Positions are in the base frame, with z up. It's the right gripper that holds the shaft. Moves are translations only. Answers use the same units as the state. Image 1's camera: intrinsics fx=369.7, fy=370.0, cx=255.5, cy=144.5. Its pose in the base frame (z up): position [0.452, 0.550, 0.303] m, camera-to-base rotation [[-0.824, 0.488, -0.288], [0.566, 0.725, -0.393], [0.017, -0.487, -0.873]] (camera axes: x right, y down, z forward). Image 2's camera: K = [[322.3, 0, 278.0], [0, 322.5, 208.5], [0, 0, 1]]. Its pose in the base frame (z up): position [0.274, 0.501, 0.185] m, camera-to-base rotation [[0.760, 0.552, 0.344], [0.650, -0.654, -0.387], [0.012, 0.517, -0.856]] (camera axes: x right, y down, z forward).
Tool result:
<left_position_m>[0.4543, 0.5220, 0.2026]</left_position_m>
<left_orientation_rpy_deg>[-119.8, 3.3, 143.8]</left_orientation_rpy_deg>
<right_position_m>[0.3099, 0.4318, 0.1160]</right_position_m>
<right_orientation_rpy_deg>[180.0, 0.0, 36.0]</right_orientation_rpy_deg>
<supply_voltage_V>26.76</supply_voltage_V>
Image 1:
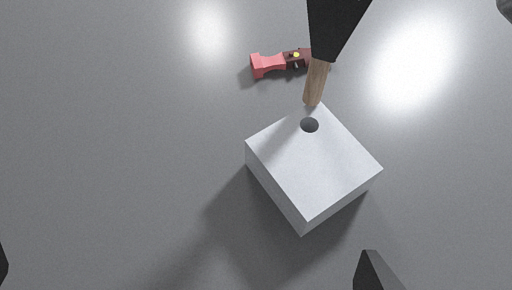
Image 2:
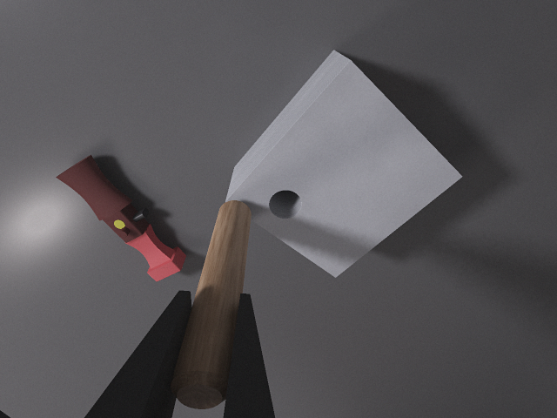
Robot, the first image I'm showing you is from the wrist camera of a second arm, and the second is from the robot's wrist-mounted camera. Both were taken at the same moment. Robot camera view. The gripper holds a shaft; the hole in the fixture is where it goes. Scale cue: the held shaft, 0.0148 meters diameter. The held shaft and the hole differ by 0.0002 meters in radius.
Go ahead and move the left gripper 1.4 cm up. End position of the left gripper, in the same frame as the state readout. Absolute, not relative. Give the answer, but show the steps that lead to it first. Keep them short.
Now at [0.4543, 0.5220, 0.2026]
Move by [0.0000, 0.0000, 0.0140]
x: 0.4543 + 0.0000 = 0.4543
y: 0.5220 + 0.0000 = 0.5220
z: 0.2026 + 0.0140 = 0.2166
Answer: [0.4543, 0.5220, 0.2166]
